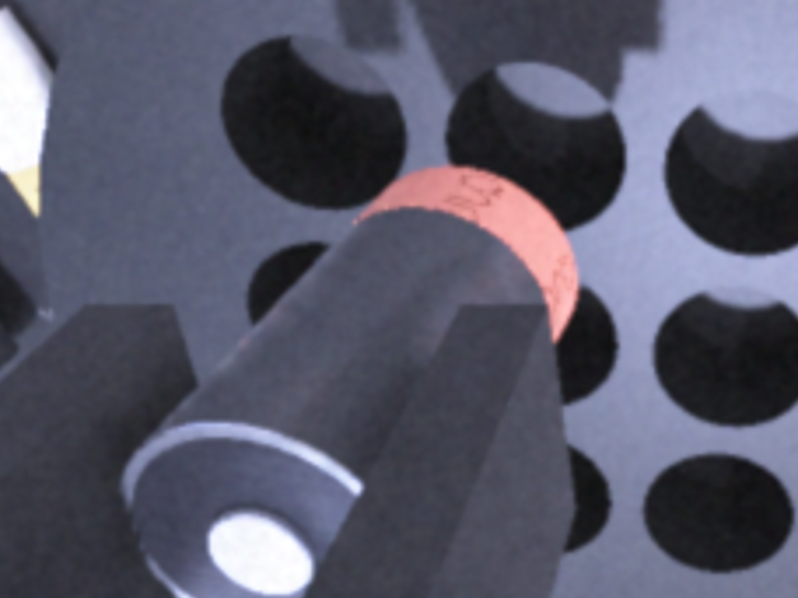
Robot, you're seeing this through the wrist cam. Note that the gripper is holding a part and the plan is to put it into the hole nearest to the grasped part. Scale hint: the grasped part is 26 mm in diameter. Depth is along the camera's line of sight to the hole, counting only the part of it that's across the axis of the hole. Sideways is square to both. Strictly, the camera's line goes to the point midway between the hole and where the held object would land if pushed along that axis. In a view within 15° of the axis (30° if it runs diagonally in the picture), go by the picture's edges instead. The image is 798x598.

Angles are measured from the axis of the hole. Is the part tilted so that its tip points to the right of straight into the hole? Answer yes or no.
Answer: yes

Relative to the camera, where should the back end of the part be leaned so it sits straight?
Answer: Toward the camera
